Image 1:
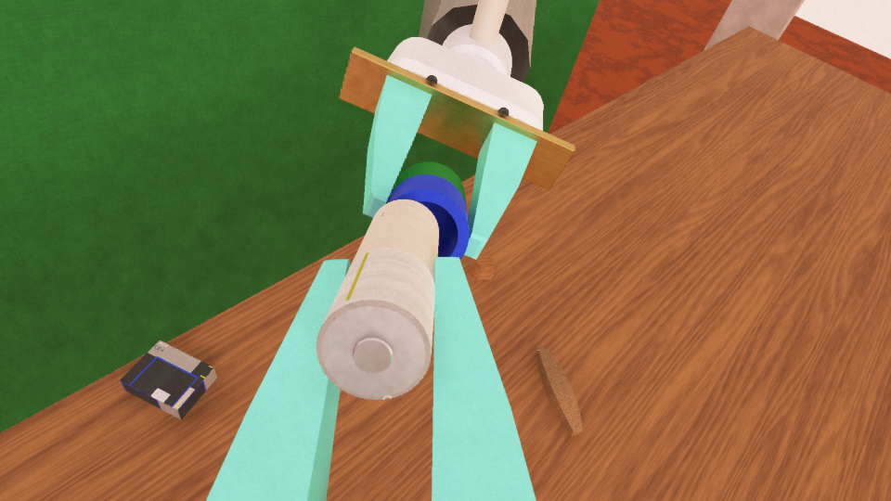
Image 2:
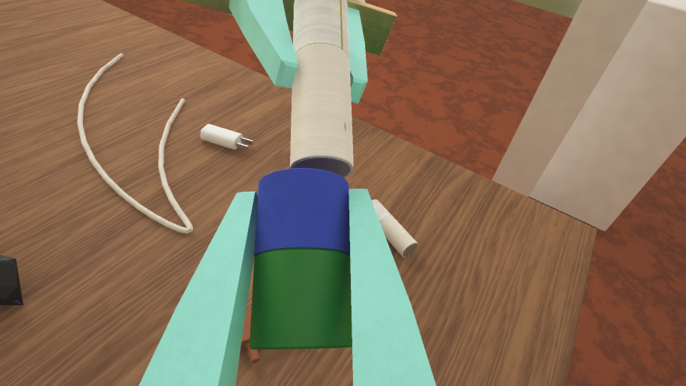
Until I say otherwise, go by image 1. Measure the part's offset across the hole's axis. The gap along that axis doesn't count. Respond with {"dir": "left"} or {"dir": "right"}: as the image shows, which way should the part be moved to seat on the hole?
{"dir": "right"}

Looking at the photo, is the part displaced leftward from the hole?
Yes

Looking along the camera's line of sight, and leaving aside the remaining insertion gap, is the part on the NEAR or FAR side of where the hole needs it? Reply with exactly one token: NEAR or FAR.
NEAR

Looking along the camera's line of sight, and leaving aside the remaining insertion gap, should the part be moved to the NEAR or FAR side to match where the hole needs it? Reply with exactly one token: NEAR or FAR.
FAR

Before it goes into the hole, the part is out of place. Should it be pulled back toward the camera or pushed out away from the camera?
Pushed out
